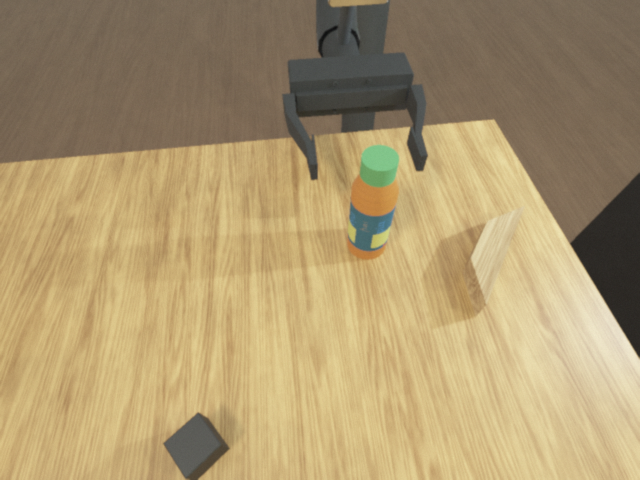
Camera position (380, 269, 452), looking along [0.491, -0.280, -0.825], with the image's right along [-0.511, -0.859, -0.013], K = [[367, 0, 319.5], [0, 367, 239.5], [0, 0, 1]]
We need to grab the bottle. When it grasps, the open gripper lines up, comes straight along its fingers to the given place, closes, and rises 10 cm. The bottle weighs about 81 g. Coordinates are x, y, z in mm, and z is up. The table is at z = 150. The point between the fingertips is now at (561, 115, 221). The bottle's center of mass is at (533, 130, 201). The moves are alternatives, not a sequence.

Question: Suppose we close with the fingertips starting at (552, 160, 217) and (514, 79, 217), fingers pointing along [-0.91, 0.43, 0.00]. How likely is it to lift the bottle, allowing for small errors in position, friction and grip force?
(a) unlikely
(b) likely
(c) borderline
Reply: c

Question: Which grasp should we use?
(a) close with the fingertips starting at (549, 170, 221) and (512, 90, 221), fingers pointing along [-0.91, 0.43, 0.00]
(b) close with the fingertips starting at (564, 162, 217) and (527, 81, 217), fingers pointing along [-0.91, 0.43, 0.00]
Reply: (a)

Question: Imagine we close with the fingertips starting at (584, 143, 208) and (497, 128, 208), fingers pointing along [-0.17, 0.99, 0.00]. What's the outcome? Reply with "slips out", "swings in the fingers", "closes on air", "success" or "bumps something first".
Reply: success

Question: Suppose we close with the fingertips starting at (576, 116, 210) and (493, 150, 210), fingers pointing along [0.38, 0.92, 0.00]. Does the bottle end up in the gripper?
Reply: Yes

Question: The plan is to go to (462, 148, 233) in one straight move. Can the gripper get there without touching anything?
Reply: Yes.
